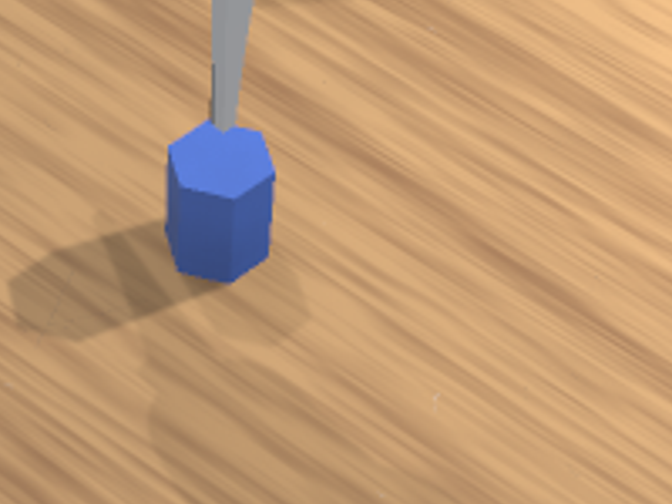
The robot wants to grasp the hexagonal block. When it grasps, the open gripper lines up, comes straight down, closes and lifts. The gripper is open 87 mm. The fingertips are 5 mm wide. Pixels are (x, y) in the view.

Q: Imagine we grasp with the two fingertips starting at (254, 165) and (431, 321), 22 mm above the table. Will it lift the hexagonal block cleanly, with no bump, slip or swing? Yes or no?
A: No
